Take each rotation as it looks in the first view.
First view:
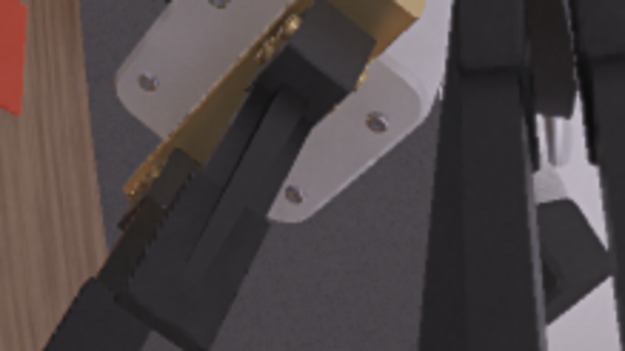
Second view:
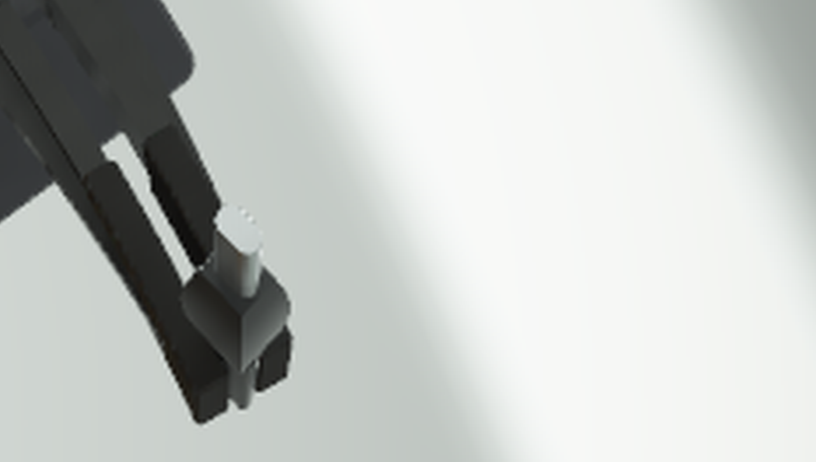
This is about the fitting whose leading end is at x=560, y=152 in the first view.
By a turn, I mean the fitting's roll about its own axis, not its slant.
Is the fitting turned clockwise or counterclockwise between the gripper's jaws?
Clockwise

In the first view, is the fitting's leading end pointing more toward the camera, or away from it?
Away

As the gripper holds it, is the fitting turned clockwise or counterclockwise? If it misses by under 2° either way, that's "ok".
Clockwise

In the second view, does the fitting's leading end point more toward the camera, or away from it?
Toward
